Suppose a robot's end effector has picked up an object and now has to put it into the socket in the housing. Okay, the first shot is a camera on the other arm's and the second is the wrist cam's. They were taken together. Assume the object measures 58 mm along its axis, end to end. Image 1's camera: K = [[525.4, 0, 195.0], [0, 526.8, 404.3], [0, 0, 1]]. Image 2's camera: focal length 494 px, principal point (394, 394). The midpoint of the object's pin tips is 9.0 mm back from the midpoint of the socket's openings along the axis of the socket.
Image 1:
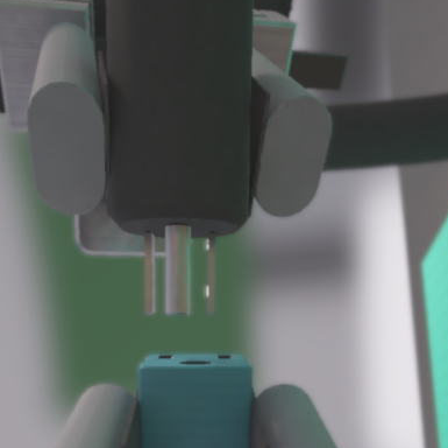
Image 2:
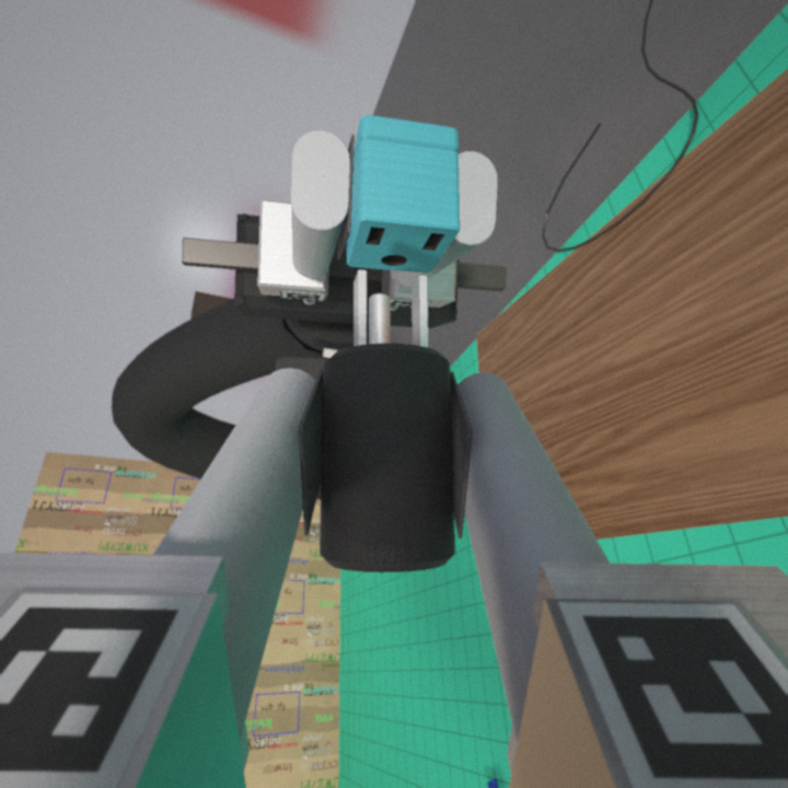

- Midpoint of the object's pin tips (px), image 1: (179, 314)
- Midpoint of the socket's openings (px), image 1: (195, 359)
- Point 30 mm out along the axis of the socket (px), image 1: (195, 204)
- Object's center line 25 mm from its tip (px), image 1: (179, 182)
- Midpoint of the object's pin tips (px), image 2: (384, 286)
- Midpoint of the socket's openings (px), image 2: (399, 249)
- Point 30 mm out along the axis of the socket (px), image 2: (399, 381)
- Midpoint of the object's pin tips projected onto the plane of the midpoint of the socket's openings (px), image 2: (385, 248)
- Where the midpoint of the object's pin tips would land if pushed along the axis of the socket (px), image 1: (179, 359)

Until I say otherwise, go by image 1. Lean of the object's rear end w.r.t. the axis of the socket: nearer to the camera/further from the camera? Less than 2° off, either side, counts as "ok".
ok

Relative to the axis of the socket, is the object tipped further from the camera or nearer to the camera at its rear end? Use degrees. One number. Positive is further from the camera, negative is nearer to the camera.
1

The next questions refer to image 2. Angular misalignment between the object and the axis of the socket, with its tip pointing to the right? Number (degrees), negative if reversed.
-1

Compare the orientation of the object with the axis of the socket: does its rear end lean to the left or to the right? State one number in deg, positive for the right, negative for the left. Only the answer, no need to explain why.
1
